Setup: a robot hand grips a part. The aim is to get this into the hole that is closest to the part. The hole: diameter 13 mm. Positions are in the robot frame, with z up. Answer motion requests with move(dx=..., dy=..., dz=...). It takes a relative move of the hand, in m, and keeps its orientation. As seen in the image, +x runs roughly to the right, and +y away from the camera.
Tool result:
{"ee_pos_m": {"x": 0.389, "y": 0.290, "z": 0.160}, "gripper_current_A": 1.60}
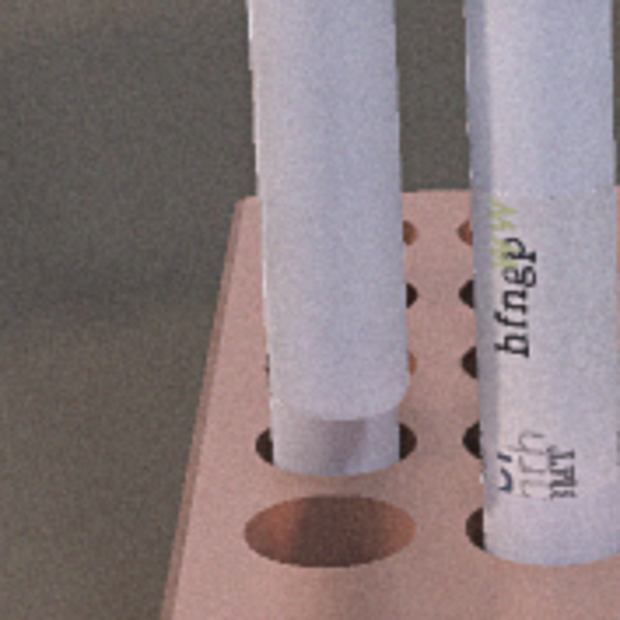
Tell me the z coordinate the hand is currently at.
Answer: 0.160 m

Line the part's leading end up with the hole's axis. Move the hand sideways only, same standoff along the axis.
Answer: move(dx=-0.001, dy=0.000, dz=0.000)

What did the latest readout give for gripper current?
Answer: 1.60 A
